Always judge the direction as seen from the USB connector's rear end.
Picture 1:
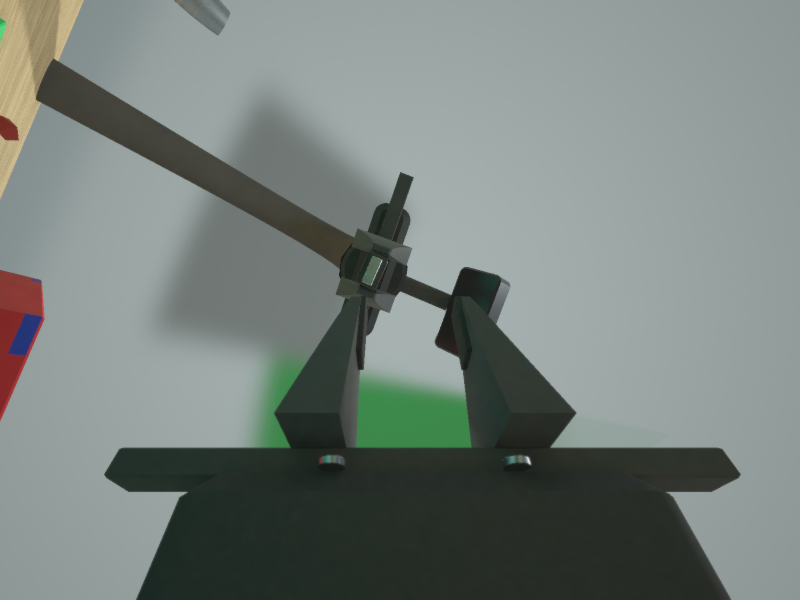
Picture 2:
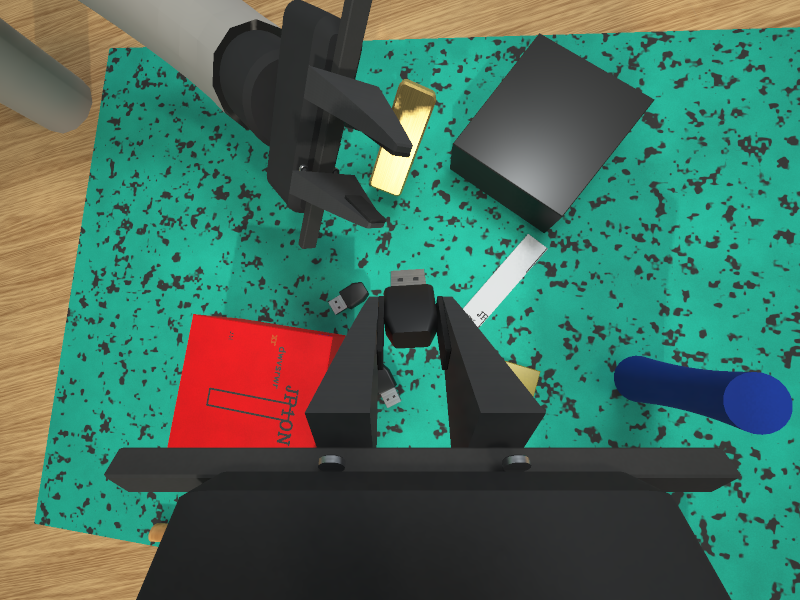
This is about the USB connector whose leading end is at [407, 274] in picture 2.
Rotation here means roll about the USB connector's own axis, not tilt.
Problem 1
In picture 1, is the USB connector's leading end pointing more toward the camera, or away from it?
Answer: Toward

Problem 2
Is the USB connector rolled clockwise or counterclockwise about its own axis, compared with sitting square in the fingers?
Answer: Counterclockwise
